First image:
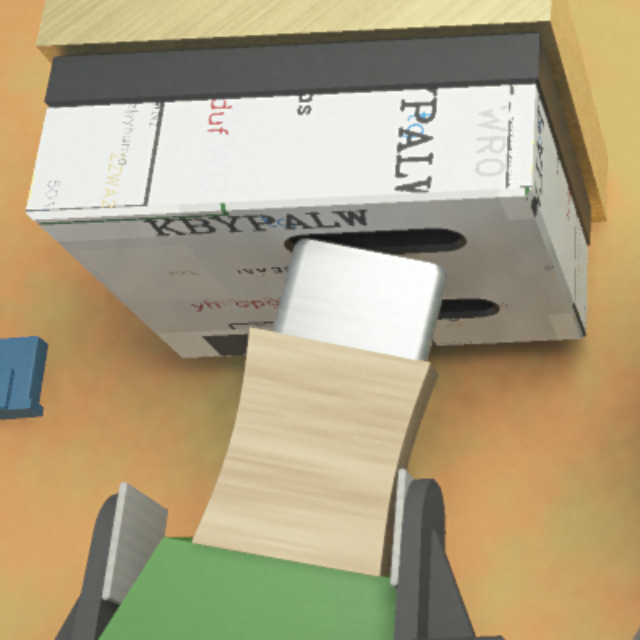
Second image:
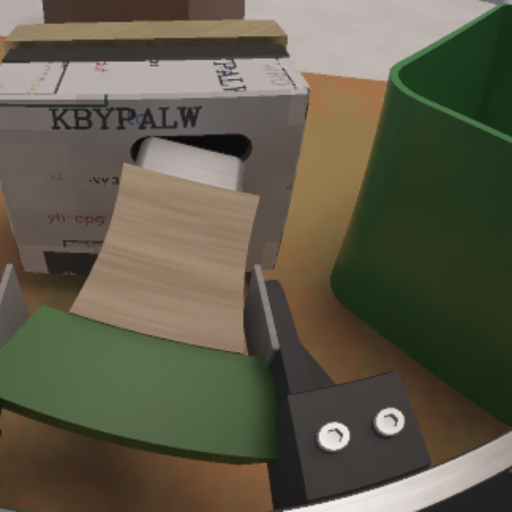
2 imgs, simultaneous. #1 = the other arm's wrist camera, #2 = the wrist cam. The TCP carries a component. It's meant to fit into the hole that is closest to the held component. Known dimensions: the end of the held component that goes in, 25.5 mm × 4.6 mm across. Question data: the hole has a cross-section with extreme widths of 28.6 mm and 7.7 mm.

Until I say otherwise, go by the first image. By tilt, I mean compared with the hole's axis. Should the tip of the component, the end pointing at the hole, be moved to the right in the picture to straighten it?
No

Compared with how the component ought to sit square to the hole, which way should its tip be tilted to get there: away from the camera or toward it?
Away from the camera

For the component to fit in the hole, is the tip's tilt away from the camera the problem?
No

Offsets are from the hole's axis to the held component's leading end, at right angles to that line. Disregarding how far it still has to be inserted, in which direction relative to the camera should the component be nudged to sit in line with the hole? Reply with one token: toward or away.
away

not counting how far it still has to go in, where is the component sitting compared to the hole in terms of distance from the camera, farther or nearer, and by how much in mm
nearer, 1.2 mm

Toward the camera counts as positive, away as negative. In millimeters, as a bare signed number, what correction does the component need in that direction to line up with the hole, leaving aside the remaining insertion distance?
-1.2
